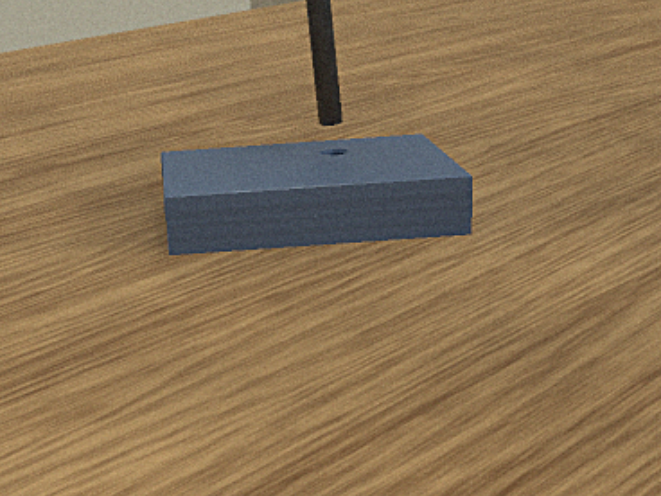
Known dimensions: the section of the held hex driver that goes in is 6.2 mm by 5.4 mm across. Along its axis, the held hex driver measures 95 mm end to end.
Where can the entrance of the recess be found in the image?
(334, 152)
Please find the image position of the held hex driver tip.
(331, 124)
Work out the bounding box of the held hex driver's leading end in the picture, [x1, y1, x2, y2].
[319, 121, 342, 126]
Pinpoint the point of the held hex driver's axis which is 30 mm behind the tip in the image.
(318, 6)
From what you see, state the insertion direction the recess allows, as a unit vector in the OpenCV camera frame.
[0.07, 0.94, 0.32]
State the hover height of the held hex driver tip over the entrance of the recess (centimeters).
0.65 cm
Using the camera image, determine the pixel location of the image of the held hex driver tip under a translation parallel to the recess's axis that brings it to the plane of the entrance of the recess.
(331, 148)
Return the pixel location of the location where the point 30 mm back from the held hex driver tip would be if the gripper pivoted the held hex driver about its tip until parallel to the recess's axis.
(328, 6)
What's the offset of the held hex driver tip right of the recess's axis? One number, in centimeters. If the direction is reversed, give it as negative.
-0.08
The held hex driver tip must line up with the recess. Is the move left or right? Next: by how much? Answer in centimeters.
Right, 0.08 cm
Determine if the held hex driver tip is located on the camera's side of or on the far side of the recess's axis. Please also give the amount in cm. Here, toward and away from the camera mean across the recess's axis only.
Hard to tell from this view: somewhere between 0.00 cm and 1.10 cm to the far side. I'd look again from closer, or from another side.
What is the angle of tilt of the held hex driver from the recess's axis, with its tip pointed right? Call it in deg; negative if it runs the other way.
5
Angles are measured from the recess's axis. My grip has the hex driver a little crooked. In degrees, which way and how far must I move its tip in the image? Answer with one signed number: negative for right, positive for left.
5°
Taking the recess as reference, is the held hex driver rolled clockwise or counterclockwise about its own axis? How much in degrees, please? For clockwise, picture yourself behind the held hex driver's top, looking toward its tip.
Can't tell exactly from this view: probably between 9° clockwise and 27° counterclockwise. A closer look or another angle would help.
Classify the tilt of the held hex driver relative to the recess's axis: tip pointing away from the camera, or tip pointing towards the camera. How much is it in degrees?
Towards, 1°
